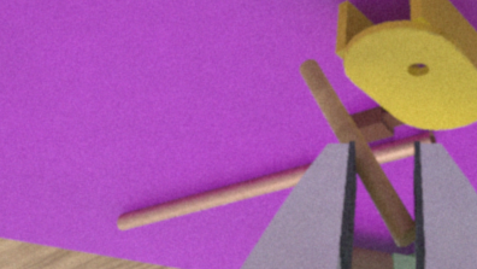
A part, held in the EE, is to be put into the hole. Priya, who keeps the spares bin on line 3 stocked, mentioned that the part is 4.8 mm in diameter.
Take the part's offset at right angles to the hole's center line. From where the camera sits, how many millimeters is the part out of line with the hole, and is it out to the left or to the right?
27.4 mm, to the left

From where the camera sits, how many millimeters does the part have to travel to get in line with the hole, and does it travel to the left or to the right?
27.4 mm, to the right

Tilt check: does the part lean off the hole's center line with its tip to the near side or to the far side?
Far side

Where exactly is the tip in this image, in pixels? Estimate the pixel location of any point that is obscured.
(307, 65)

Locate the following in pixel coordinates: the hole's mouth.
(418, 69)

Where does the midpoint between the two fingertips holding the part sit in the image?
(384, 163)

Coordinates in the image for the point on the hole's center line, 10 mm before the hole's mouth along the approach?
(419, 105)

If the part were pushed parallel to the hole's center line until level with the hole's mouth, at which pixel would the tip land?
(308, 62)

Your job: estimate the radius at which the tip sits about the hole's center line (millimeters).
27.5
